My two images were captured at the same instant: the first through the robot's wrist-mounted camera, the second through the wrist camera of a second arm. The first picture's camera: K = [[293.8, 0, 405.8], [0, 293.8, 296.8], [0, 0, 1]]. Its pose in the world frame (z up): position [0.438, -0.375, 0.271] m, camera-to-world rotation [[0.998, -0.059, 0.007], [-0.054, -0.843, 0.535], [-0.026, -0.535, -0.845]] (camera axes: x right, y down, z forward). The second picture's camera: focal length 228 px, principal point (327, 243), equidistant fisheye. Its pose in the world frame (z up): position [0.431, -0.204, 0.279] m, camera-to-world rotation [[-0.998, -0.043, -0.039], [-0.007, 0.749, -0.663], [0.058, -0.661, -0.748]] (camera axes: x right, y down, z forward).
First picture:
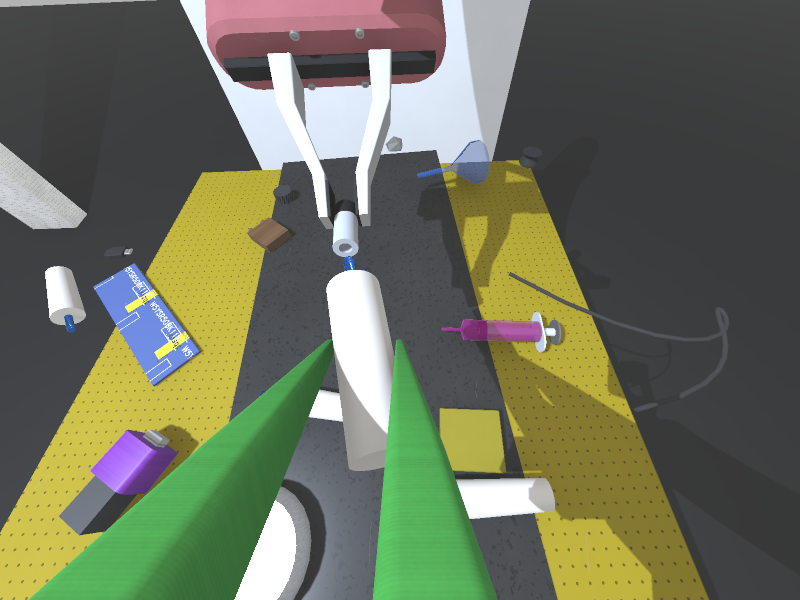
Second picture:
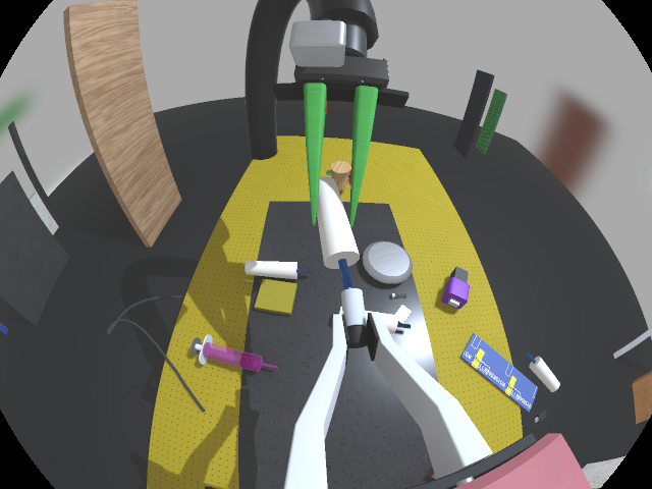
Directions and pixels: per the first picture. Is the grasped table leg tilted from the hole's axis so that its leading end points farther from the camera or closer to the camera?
Farther

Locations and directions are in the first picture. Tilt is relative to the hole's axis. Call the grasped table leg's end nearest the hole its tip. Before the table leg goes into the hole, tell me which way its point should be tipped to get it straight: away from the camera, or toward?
Toward

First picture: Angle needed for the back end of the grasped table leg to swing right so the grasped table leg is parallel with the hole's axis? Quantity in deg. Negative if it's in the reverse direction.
-6

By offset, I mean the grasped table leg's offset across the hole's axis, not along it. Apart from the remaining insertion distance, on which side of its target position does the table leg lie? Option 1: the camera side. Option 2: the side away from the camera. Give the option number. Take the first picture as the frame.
2
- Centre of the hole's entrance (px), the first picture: (345, 248)
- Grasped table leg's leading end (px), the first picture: (348, 260)
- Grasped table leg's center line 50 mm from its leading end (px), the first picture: (362, 340)
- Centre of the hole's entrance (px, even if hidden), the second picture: (351, 292)
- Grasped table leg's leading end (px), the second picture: (348, 289)
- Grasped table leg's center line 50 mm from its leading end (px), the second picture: (334, 226)
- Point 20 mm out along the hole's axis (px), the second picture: (348, 265)
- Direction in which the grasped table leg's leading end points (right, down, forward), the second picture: [0.17, 0.83, -0.52]
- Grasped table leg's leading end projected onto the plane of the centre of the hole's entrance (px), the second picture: (349, 295)
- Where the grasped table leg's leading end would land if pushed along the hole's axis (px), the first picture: (348, 254)

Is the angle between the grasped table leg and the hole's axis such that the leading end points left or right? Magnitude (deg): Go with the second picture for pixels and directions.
Right, 6 deg

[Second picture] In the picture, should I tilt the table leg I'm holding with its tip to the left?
Yes
